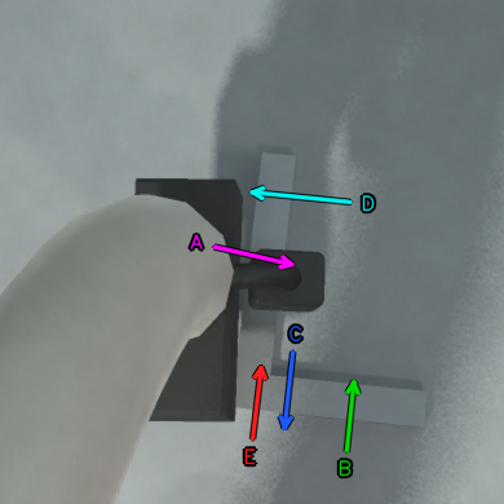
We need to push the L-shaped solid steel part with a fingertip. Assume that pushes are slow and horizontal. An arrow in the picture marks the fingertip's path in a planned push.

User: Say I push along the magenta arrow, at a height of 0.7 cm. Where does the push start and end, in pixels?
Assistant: From [215, 246] to [291, 264]

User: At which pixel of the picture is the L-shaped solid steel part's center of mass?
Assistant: [295, 325]

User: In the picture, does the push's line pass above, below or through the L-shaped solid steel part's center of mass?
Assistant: Above it

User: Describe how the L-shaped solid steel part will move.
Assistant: It slides, and turns clockwise by about 20° (seen from above).
